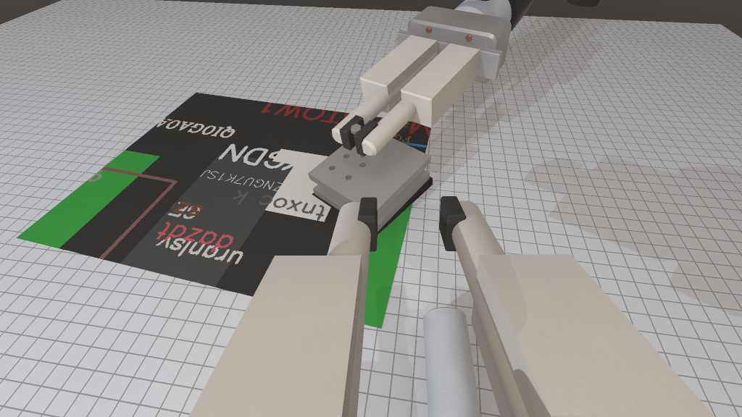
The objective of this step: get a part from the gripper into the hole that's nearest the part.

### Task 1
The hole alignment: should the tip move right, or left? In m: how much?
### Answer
0.000 m
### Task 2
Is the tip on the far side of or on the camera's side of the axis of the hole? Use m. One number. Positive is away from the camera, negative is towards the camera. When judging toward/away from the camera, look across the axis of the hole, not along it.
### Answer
-0.001
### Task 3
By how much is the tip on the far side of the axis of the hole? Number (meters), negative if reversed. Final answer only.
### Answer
-0.001
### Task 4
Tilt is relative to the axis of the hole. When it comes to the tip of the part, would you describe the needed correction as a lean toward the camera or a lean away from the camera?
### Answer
Toward
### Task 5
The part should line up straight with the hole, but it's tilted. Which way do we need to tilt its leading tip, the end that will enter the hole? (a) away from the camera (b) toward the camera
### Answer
b
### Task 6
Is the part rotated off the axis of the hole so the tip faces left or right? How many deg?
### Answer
Right, 1.8 deg
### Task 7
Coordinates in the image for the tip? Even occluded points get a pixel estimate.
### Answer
[361, 156]
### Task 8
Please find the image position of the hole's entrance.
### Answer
[362, 165]
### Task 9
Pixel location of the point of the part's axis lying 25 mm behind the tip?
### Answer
[356, 129]
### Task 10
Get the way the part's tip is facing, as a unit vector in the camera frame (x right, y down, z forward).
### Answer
[0.11, 0.56, 0.82]
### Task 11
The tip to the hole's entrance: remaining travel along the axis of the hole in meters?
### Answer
0.010 m
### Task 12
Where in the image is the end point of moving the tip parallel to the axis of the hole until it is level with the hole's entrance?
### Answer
[362, 166]
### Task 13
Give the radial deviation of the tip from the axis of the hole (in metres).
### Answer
0.001 m
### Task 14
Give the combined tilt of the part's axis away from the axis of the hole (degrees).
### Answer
4.4 deg
